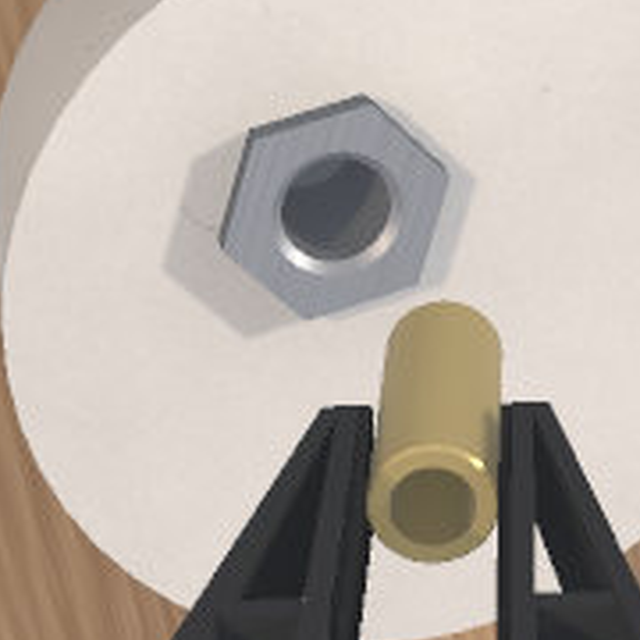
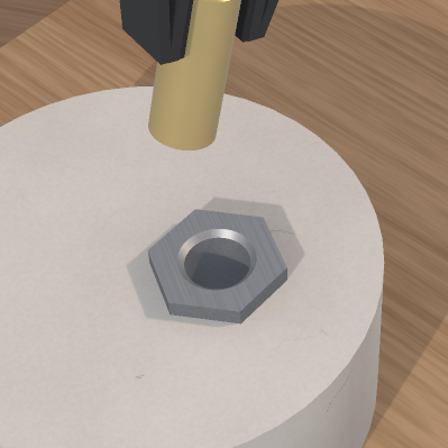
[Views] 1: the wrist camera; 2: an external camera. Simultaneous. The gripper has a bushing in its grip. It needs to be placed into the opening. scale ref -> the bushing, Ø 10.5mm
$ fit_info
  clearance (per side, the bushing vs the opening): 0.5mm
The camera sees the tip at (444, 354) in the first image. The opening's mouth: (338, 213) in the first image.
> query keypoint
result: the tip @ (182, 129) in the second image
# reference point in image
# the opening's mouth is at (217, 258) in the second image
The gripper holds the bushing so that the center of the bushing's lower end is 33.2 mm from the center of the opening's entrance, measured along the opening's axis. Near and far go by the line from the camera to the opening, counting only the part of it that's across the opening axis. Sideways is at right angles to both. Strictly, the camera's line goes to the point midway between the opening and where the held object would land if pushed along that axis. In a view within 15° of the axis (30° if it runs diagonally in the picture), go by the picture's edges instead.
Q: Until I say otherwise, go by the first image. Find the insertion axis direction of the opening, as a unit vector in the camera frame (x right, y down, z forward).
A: [-0.31, -0.27, 0.91]
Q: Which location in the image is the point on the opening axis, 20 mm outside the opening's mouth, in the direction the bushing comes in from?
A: (376, 292)
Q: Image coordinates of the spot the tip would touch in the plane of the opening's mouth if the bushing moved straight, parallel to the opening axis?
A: (371, 216)
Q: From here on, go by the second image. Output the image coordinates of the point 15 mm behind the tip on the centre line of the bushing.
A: (196, 46)
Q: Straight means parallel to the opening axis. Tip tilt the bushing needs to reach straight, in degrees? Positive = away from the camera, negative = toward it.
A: +8.1°
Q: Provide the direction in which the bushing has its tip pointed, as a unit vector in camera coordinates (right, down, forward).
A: [-0.19, 0.71, 0.68]
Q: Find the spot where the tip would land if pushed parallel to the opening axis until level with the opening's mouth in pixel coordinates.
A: (198, 266)
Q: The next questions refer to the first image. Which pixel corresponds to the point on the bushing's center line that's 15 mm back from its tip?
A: (438, 436)
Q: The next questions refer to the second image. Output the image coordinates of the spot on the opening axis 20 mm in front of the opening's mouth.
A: (209, 180)
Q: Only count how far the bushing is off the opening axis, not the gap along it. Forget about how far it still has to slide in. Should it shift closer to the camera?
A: No
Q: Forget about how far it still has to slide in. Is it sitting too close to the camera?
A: Yes
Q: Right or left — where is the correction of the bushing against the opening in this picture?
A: Right
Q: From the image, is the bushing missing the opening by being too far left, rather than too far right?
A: Yes
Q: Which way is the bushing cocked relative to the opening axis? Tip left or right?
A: Left
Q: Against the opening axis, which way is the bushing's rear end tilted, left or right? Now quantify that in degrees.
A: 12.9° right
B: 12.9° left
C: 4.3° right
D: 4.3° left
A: A
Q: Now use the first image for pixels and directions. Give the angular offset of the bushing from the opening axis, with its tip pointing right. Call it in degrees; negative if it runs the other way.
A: +14.0
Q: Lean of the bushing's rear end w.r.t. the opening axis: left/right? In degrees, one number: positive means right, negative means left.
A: -14.0
